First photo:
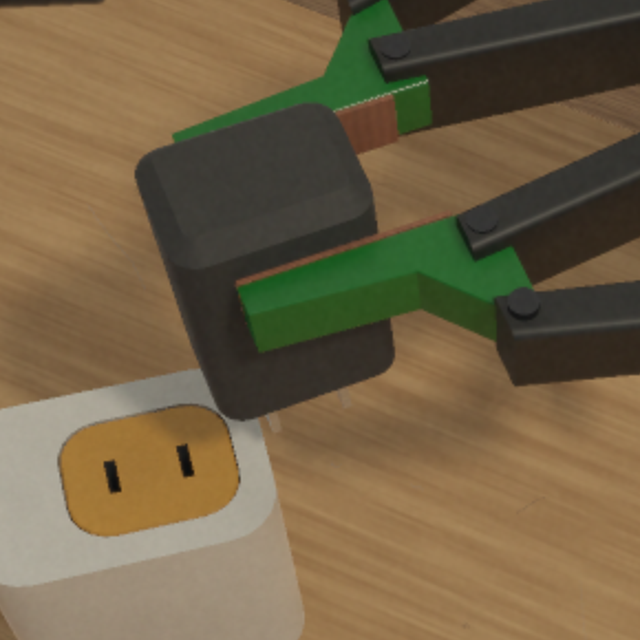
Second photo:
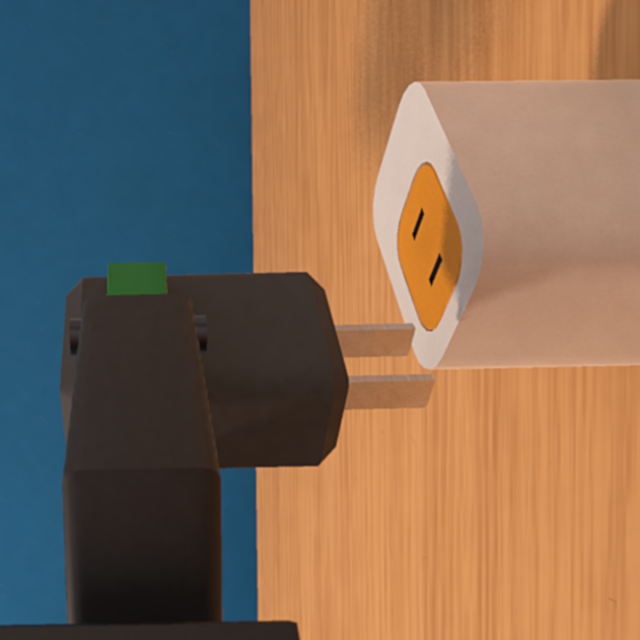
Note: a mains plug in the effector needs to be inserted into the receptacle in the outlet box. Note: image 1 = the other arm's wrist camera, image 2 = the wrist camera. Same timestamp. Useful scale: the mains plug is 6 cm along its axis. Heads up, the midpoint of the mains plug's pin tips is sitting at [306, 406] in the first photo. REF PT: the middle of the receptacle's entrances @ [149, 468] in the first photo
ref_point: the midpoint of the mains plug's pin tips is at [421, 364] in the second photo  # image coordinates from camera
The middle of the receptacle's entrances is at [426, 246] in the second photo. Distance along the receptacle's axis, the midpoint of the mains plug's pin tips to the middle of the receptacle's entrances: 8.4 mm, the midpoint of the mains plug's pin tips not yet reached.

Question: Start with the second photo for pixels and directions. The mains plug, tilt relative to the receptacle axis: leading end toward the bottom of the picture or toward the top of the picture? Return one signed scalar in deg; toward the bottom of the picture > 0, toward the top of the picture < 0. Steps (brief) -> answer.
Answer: Leading end at [421, 364]
50 mm back along its center line: [124, 371]
If it were straight, that would be at [124, 370]
The difference has a component of 1.8 px toward the bottom of the picture
At about 5.93 px/mm, that's 1.8 / 5.93 = 0.3 mm
Its tail end leans asin(0.3 / 50) = 0° that way
=> 0
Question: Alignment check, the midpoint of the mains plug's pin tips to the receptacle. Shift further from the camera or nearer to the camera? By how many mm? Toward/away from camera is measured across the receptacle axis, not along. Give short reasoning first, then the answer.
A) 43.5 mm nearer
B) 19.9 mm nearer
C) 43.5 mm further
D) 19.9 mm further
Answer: The second photo: leading end at [421, 364], receptacle at [426, 246]
The first photo: leading end at [306, 406], receptacle at [149, 468]
Let g be the gap along the axis, d the offset away from the second photo's camera, and s the offset downward in the second photo
s ≈ 20.9 mm
In the second photo it looks 0.1 mm out along the axis: 0.93 g + 0.36 d - 0.02 s = 0.1
In the first photo it looks 28.7 mm across the axis (right is positive): -0.76 d + 0.65 s = 28.7
Solving: g = 8.3 mm, d = -19.9 mm
=> D
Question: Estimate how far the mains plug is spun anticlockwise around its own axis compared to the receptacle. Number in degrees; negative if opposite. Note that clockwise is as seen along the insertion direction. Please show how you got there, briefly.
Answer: Across its leading end, its midline runs from [417, 378] to [425, 350]
Matched to the receptacle, that would run from [416, 376] to [425, 352]
So it's rolled about 7° anticlockwise
=> 7
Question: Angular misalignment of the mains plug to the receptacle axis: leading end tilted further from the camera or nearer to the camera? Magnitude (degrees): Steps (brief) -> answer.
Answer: If it were straight, the mains plug would be seen about 69° from end-on
It's seen about 72° from end-on
Its tail end leans 72 - 69 = 3° further from the camera, so its leading end points nearer to the camera
=> 3° nearer
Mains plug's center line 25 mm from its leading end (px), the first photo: [286, 319]
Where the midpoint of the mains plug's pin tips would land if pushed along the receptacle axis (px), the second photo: [470, 363]
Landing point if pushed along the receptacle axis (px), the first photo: [312, 434]
